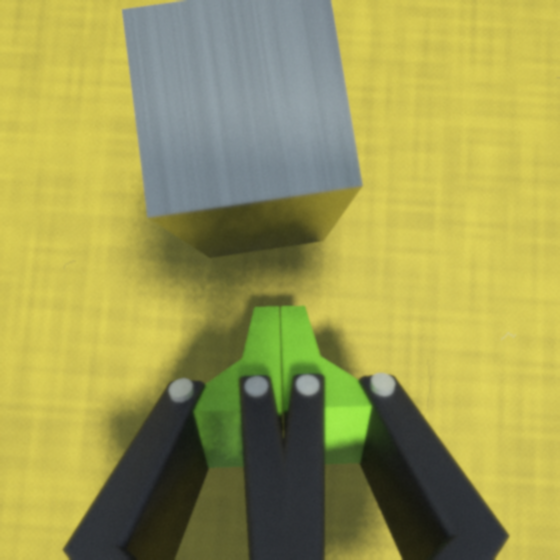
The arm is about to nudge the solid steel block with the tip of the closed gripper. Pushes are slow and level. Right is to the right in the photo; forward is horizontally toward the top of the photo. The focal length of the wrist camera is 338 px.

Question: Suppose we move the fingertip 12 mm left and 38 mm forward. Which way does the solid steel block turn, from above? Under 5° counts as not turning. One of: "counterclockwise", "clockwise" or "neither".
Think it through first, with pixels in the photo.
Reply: The push goes from (280, 334) to (240, 208).
In the photo, it goes mostly up.
The center of mass is at (252, 158). Projected to the push's height, it's at (255, 177).
The push's line passes left of the center of mass.
Pushing up, left of the center of mass, turns it clockwise.
Answer: clockwise

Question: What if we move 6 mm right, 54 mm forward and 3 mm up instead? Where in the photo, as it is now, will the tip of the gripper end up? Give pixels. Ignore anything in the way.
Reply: (299, 150)

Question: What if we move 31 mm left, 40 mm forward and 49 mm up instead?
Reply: (82, 105)

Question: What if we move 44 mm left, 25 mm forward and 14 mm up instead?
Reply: (112, 242)
